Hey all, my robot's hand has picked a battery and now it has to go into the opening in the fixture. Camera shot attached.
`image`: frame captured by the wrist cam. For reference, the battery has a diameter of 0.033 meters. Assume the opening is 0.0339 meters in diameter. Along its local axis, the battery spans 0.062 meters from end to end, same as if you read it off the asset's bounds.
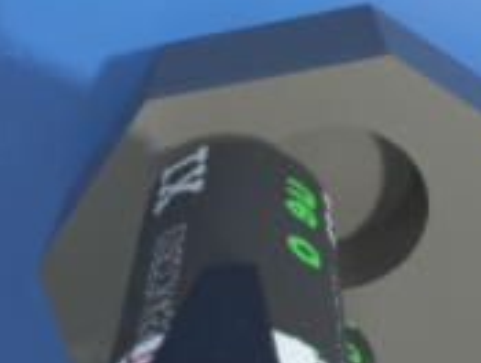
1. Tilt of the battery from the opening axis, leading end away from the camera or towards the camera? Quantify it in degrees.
towards, 2°

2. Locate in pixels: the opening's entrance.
x=332, y=211

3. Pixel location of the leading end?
x=238, y=223

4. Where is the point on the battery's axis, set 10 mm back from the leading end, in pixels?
x=236, y=257

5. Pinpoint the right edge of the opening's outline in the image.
x=428, y=206

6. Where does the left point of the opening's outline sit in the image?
x=238, y=216

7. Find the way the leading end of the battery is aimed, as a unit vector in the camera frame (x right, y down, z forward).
[0.06, -0.45, 0.89]

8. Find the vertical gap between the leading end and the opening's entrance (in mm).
4 mm

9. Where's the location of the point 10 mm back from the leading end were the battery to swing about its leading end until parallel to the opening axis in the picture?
x=237, y=255

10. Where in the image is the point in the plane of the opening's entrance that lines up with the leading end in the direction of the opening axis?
x=238, y=213
